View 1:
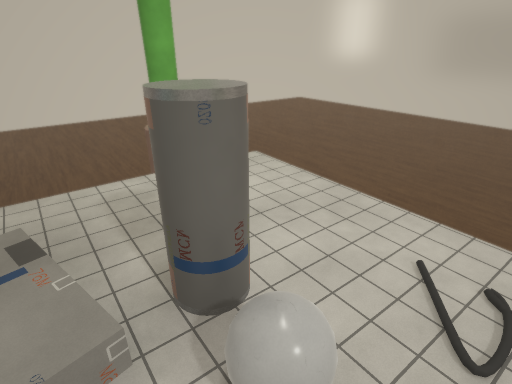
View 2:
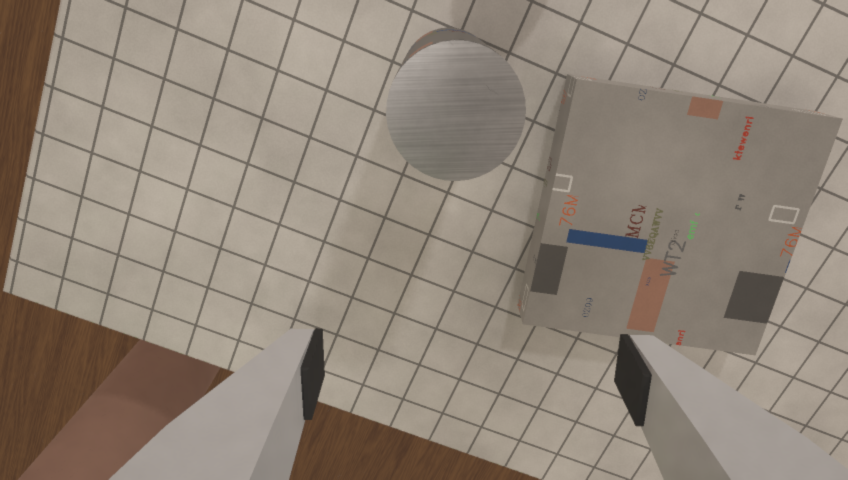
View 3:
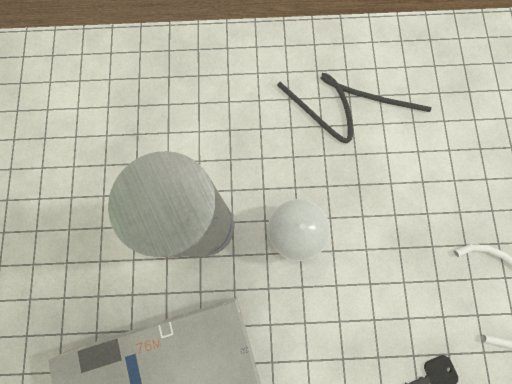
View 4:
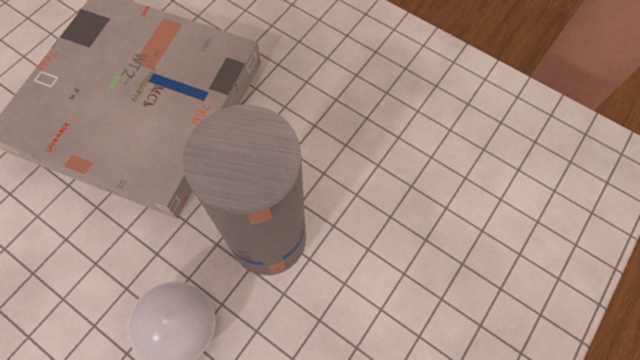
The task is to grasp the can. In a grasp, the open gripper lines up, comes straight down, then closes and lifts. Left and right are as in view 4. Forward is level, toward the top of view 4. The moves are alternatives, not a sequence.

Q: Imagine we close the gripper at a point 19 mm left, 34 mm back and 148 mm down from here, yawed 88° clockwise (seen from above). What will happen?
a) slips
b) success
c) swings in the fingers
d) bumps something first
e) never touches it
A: b

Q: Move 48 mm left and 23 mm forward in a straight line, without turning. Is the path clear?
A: Yes.

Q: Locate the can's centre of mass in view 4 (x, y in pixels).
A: [258, 206]

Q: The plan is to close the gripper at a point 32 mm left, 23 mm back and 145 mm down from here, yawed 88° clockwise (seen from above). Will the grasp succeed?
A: No.

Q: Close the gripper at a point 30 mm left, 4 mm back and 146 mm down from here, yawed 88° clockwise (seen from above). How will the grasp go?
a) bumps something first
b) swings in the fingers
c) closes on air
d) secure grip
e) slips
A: a

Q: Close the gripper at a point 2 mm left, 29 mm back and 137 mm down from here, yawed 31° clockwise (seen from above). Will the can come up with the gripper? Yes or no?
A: Yes

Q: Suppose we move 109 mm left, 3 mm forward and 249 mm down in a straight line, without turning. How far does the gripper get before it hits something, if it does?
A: About 125 mm
